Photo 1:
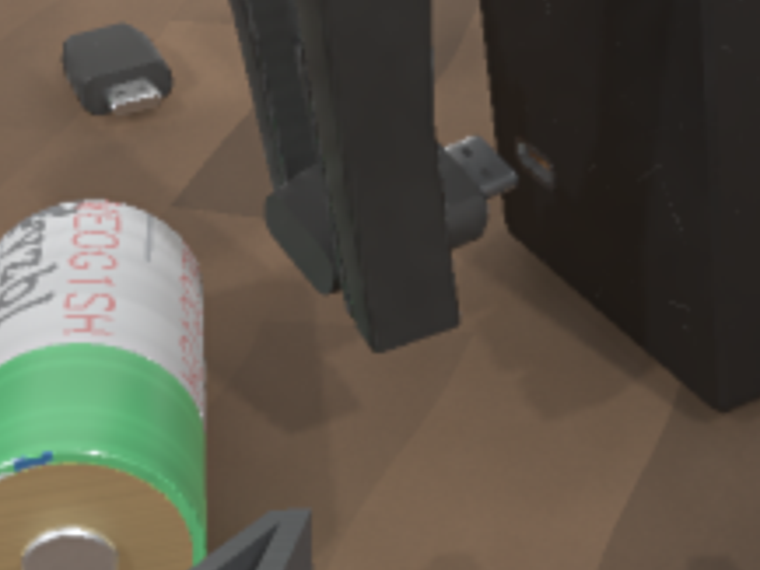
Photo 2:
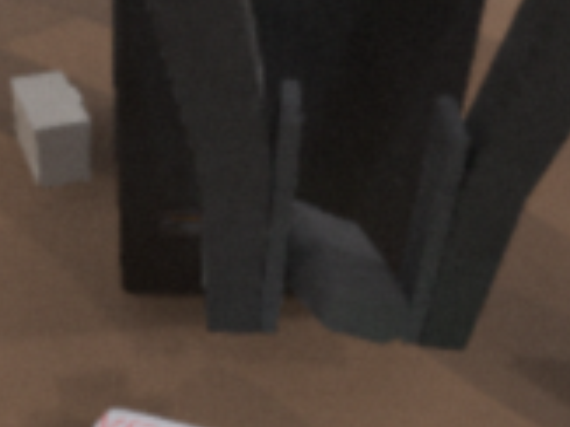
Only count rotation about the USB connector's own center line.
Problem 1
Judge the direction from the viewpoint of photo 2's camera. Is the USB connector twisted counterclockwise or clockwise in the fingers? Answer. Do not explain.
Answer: clockwise
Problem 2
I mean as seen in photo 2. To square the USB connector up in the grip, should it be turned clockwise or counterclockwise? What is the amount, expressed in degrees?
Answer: counterclockwise, 23°
